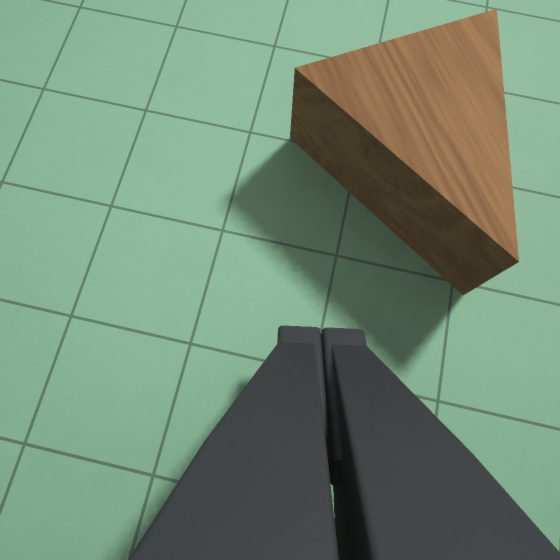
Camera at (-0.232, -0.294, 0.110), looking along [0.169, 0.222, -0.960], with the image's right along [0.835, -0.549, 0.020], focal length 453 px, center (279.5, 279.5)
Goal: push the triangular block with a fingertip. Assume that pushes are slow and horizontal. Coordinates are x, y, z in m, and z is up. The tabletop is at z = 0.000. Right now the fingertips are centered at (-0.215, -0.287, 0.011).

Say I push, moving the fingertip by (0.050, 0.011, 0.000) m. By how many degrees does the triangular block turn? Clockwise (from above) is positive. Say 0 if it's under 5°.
-34

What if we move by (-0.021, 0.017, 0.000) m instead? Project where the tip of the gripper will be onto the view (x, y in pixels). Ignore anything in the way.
(194, 325)

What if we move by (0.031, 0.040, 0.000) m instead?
(328, 136)
